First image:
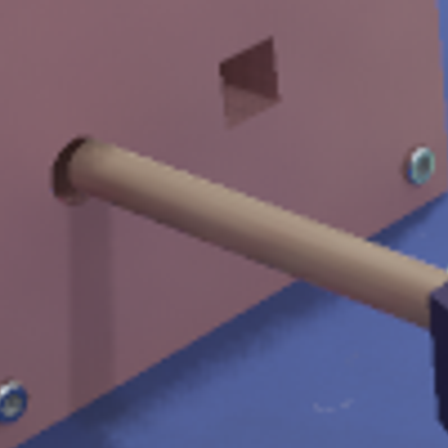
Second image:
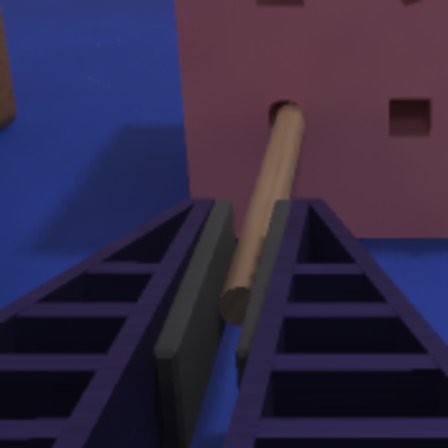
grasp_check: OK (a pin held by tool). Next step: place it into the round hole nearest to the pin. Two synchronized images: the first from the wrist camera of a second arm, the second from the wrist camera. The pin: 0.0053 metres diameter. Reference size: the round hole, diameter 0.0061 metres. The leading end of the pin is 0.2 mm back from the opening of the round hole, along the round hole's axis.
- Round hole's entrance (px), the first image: (78, 171)
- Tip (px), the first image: (89, 166)
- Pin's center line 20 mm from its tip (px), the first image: (235, 222)
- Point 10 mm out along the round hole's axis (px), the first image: (149, 200)
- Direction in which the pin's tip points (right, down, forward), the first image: [-0.74, -0.25, 0.63]
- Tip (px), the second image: (291, 117)
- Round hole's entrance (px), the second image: (284, 117)
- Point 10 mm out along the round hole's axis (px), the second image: (278, 137)
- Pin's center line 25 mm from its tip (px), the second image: (277, 170)
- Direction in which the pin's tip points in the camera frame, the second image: [-0.02, -0.35, 0.93]
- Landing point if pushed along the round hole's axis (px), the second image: (291, 117)
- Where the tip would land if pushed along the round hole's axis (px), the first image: (88, 165)
